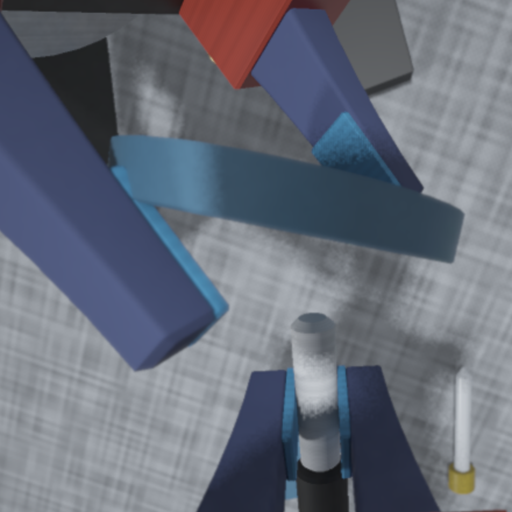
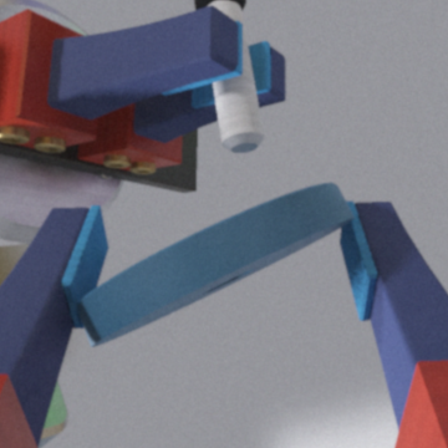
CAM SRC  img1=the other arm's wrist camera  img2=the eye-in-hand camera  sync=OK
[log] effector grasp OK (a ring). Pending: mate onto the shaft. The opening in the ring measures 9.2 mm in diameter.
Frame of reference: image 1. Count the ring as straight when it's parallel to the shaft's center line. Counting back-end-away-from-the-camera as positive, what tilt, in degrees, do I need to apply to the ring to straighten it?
-10 degrees
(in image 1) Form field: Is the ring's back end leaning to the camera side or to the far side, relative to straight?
The back end leans 10° to the far side.
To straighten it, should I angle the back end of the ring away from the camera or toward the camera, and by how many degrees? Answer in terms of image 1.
Toward the camera, 10 degrees
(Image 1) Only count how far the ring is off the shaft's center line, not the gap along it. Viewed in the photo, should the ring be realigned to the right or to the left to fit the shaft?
Right
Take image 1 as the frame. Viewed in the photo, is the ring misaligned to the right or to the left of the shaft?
Left
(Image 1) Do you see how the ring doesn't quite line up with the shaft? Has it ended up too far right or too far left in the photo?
It's ended up too far left.
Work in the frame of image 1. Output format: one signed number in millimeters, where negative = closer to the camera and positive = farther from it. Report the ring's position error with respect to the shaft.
-7.2
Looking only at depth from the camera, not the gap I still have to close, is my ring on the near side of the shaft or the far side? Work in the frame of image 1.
It's on the near side.
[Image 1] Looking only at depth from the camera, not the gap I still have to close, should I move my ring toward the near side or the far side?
Toward the far side.
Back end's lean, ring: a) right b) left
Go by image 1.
a
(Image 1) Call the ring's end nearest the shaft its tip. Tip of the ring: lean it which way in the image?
Right
